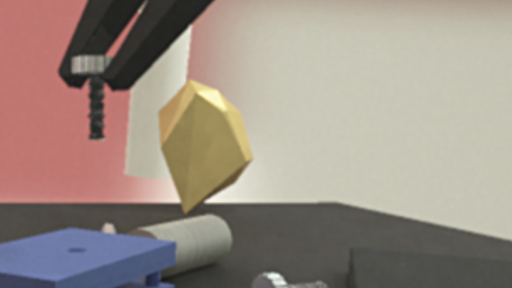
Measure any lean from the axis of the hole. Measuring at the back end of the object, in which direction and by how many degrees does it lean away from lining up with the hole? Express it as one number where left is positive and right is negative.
+4°
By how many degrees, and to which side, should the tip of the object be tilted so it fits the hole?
4° to the left
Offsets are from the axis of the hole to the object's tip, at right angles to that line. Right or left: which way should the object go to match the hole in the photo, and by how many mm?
Left, 4.8 mm
